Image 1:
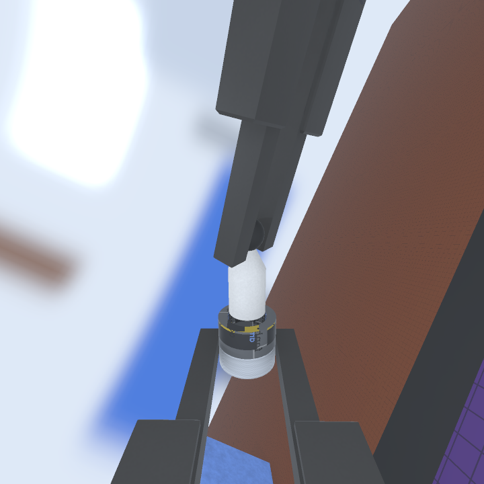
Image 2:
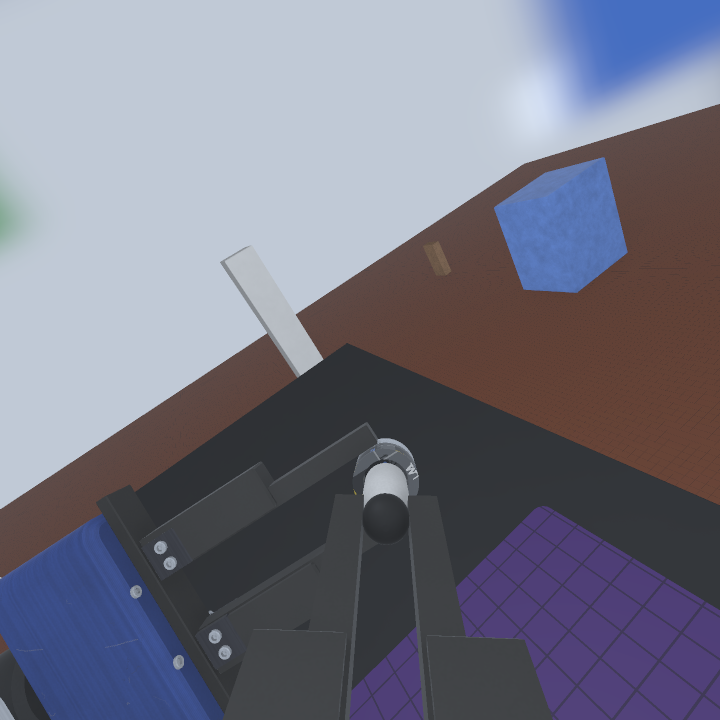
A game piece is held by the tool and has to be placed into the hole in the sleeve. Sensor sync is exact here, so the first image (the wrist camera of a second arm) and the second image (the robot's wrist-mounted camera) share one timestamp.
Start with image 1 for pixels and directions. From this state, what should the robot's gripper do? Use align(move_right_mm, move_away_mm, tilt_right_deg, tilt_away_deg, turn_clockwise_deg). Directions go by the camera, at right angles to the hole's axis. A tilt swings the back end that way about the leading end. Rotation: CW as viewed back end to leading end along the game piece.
align(0.0, 0.0, 0, 0, 0)
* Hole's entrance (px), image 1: (247, 315)
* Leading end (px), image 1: (247, 311)
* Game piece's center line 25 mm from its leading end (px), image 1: (247, 260)
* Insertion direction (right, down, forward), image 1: [0.01, 0.96, 0.27]
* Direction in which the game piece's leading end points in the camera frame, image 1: [0.01, 0.96, 0.27]
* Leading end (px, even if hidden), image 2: (385, 483)
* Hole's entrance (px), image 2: (385, 482)
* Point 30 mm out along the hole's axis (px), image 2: (385, 508)
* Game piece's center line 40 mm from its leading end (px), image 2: (385, 522)
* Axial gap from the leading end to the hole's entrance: 2.0 mm
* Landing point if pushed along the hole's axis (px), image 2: (385, 482)
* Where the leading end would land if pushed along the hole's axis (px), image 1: (247, 315)
